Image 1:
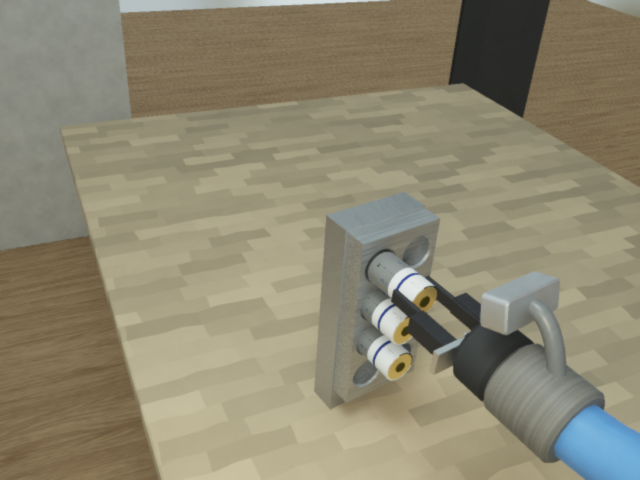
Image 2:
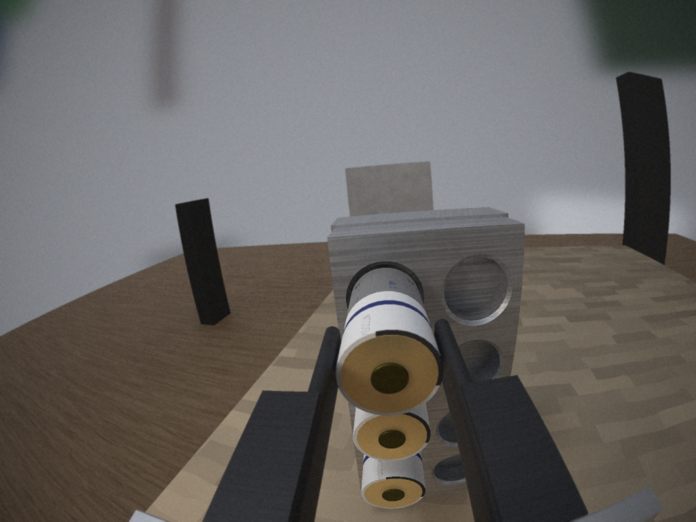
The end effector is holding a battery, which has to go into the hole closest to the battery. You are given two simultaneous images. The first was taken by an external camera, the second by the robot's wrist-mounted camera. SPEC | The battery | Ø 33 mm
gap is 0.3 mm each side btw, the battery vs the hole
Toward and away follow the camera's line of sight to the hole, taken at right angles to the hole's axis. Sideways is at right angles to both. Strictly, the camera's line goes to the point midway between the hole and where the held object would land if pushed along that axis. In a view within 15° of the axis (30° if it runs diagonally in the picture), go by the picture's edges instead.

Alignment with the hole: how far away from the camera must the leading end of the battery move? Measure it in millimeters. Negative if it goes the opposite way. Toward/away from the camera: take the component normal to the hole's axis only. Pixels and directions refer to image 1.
0

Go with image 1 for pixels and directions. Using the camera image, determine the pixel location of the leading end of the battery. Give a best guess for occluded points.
[381, 266]

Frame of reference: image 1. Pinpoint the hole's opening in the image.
[380, 265]

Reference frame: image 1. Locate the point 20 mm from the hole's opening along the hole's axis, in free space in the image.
[393, 276]

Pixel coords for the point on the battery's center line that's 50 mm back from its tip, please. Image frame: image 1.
[416, 294]

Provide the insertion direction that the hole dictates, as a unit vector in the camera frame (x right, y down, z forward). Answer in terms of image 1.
[-0.57, -0.47, 0.68]

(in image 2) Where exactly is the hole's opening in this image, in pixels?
[385, 299]

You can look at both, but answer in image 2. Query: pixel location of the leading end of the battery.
[385, 300]

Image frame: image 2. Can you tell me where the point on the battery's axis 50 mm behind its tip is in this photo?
[388, 358]

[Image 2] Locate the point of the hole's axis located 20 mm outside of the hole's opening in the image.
[386, 317]

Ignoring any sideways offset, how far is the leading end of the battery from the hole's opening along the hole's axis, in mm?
1 mm

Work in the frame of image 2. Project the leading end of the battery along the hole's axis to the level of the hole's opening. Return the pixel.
[385, 299]

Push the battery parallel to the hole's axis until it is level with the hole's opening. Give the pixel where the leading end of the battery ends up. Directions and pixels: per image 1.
[380, 266]
